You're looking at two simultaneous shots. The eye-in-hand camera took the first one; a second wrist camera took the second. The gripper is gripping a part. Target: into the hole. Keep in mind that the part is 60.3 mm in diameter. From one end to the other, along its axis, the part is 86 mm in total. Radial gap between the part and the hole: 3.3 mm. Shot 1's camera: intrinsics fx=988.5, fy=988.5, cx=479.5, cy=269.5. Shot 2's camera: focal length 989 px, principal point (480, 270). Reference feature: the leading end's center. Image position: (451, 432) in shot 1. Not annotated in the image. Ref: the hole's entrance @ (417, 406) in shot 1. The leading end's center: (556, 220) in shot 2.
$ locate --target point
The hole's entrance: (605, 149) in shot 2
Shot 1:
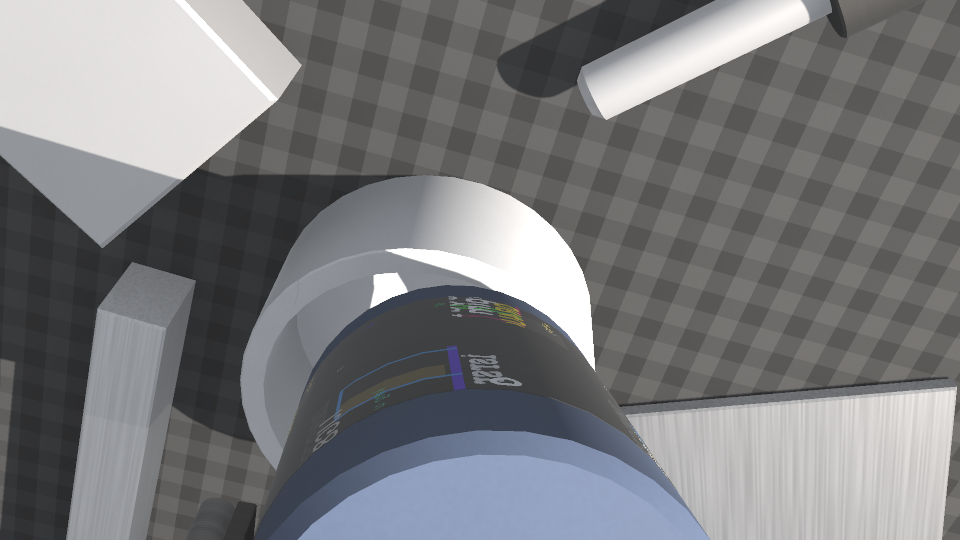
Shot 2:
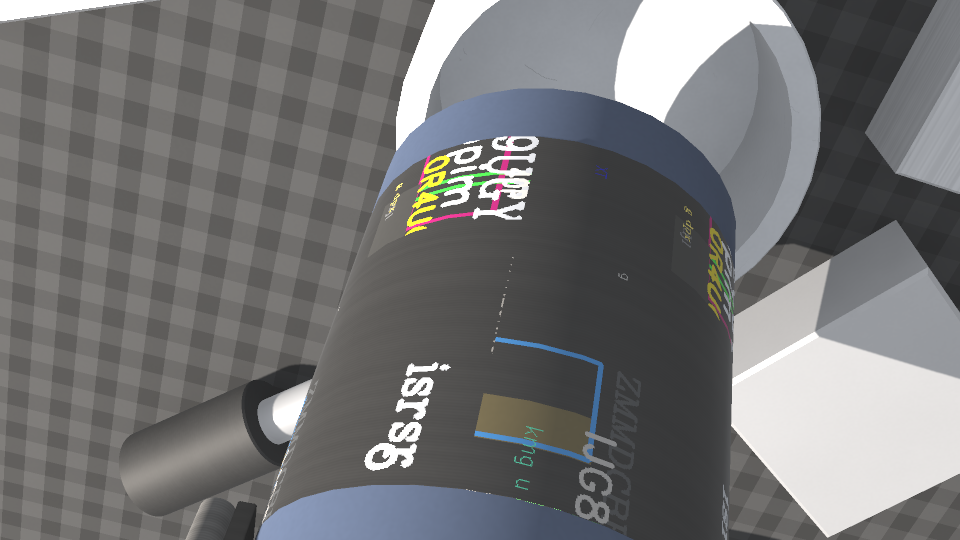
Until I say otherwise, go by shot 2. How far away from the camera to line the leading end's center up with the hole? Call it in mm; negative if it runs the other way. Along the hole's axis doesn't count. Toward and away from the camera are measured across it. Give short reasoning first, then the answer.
Shot 2: leading end at (556, 220), hole at (605, 149)
Shot 1: leading end at (451, 432), hole at (417, 406)
Let g be the gap along the axis, d the offset away from shot 2's camera, and s the offset to the right in shot 2
s ≈ -9.6 mm
In shot 2 it looks 10.8 mm out along the axis: 0.39 g + 0.92 d + 0.06 s = 10.8
In shot 1 it looks 3.8 mm out along the axis: 0.62 g - 0.75 d + 0.23 s = 3.8
Solving: g = 16.3 mm, d = 5.5 mm
So: -5.5

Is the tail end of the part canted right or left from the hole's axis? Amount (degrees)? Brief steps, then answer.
Leading end at (556, 220)
50 mm back along its center line: (508, 474)
If it were straight, that would be at (559, 394)
The difference has a component of 62.3 px left
At about 7.42 px/mm, that's 62.3 / 7.42 = 8.4 mm
Its tail end leans asin(8.4 / 50) = 10° that way, so its leading end points right
So: left, 10°

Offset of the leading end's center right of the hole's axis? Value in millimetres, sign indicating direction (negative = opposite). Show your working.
Leading end at (556, 220), hole at (605, 149)
Gap along the axis ≈ 16.4 mm
Pushed straight in, it lands at (555, 180)
Its miss has a component of 51.8 px left
Scale that way ≈ 5.43 px/mm
Offset = 51.8 / 5.43 = 9.5 mm
So: -9.5

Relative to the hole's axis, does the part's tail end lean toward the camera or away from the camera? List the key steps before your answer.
Leading end at (556, 220)
50 mm back along its center line: (508, 474)
If it were straight, that would be at (559, 394)
The difference has a component of 92.3 px away from the camera
At about 5.88 px/mm, that's 92.3 / 5.88 = 15.7 mm
Its tail end leans asin(15.7 / 50) = 18° that way, so its leading end points toward the camera
So: away
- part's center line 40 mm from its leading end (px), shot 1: (463, 518)
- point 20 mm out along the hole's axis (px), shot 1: (406, 468)
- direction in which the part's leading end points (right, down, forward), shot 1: [-0.08, -0.18, 0.98]
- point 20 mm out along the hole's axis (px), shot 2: (611, 196)
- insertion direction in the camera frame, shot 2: [0.06, -0.49, 0.87]
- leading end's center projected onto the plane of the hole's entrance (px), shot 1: (458, 383)
